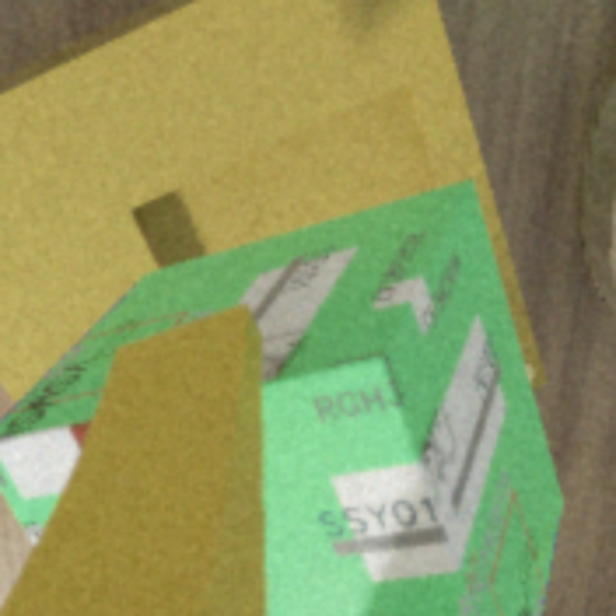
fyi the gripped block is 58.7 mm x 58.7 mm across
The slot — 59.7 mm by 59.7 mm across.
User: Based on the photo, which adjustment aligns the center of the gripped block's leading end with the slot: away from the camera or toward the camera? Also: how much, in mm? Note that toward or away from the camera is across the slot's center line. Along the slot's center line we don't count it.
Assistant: away, 0.2 mm

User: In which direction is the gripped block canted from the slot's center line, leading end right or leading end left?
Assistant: right

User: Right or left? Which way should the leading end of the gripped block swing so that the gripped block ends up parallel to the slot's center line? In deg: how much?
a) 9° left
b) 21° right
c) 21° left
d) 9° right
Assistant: c
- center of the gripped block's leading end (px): (356, 387)
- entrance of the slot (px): (320, 281)
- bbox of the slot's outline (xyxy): [129, 84, 492, 444]
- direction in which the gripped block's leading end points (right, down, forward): [0.30, -0.60, 0.74]
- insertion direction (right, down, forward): [-0.07, -0.59, 0.80]
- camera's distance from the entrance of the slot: 23.3 cm
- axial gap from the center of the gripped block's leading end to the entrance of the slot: 49.6 mm
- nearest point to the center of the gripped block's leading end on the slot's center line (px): (349, 391)
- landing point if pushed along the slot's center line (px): (326, 278)
